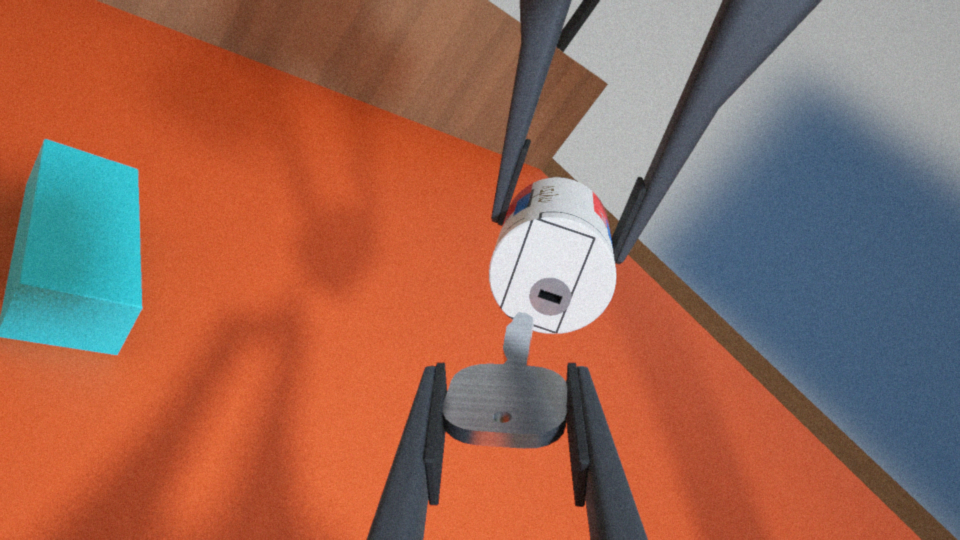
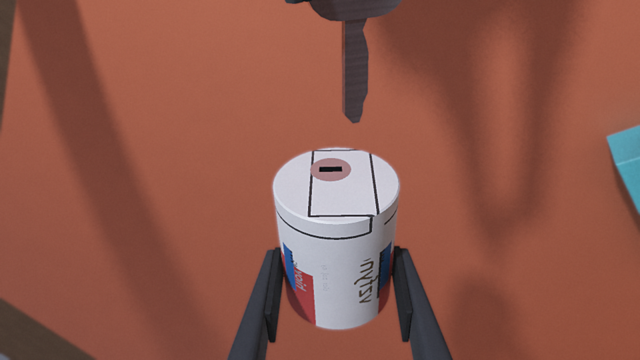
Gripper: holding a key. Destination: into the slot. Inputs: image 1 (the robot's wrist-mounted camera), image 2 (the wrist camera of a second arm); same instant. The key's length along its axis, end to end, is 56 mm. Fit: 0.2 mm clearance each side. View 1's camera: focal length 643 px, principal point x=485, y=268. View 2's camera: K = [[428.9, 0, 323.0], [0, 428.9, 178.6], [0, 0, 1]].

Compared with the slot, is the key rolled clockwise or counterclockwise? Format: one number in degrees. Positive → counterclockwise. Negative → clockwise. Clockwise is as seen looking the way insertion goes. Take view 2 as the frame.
18
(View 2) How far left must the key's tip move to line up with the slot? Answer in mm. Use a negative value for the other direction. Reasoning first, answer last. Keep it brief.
Leading end at x=354, y=121, slot at x=330, y=169
Gap along the axis ≈ 16.1 mm
Pushed straight in, it lands at x=353, y=166
Its miss has a component of 23.3 px right
Scale that way ≈ 3.19 px/mm
Offset = 23.3 / 3.19 = 7.3 mm
Answer: 7.3
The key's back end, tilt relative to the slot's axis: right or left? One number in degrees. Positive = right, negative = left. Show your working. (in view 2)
Leading end at x=354, y=121
30 mm back along its center line: x=356, y=15
If it were straight, that would be at x=356, y=15
The difference has a component of 0.2 px right
At about 3.98 px/mm, that's 0.2 / 3.98 = 0.1 mm
Its back end leans asin(0.1 / 30) = 0° that way
Answer: 0
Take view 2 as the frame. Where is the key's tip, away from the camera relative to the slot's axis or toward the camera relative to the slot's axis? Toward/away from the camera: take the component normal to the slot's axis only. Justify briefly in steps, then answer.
View 2: leading end at x=354, y=121, slot at x=330, y=169
View 1: leading end at x=521, y=316, slot at x=550, y=296
Let g be the gap along the axis, d the offset away from view 2's camera, and s the offset to the right in view 2
s ≈ 7.3 mm
In view 2 it looks 14.0 mm out along the axis: 0.82 g + 0.57 d - 0.02 s = 14.0
In view 1 it looks 6.2 mm out along the axis: 0.42 g + 0.87 d - 0.25 s = 6.2
Solving: g = 16.3 mm, d = 1.3 mm
Answer: Away
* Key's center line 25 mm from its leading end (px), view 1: x=513, y=361
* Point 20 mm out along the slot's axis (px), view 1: x=547, y=326
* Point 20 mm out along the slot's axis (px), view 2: x=329, y=111
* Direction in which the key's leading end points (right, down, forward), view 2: [0.03, 0.81, 0.59]
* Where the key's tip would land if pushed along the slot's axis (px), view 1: x=525, y=292
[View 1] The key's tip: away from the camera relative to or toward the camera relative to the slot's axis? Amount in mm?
Toward, 0.2 mm
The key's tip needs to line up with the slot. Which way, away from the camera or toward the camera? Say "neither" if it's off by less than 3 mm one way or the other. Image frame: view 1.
neither
